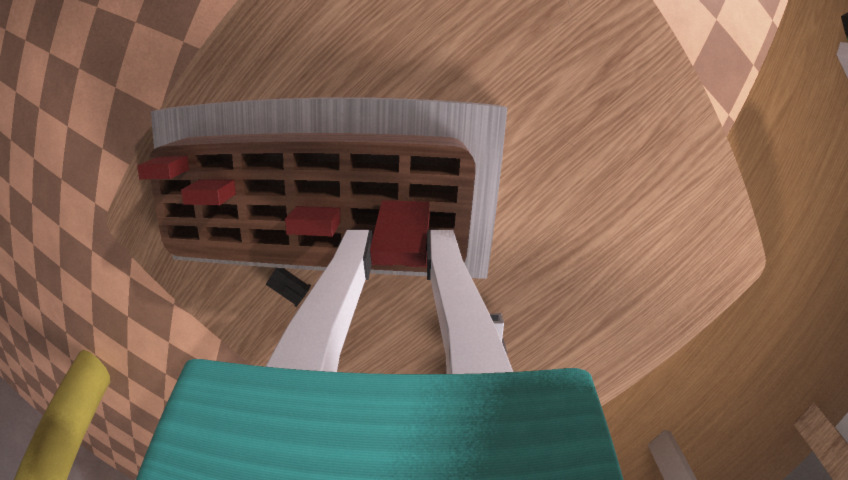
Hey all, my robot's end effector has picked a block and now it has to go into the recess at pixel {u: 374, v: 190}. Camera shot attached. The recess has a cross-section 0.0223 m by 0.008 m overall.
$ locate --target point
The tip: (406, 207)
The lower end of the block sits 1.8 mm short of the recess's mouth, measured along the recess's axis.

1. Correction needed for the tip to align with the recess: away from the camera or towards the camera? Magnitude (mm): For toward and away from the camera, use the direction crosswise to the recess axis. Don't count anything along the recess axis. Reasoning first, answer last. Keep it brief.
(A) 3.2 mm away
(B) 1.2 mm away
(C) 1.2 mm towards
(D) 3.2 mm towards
Tip at (406, 207), recess at (374, 190)
Gap along the axis ≈ 1.8 mm
Pushed straight in, it lands at (406, 206)
Its miss has a component of 6.5 px away from the camera
Scale that way ≈ 2.06 px/mm
Offset = 6.5 / 2.06 = 3.2 mm
Final answer: D

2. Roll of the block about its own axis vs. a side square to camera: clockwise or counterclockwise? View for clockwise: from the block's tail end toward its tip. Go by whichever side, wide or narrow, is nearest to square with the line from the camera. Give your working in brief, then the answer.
Across its tip, its midline runs from (382, 206) to (429, 207)
Square to the camera, that would run from (382, 203) to (429, 211)
So it's rolled about 9° counterclockwise
Final answer: Counterclockwise

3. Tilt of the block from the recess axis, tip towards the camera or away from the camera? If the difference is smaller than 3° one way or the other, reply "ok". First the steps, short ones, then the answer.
Tip at (406, 207)
30 mm back along its center line: (398, 251)
If it were straight, that would be at (402, 232)
The difference has a component of 21.4 px away from the camera
At about 2.33 px/mm, that's 21.4 / 2.33 = 9.2 mm
Its tail end leans asin(9.2 / 30) = 18° that way, so its tip points towards the camera
Final answer: Towards

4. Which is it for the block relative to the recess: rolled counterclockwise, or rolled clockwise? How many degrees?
3° counterclockwise
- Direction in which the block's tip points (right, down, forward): [0.06, -0.66, 0.75]
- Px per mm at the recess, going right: 2.2
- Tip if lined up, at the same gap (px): (373, 191)
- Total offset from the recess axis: 16.5 mm
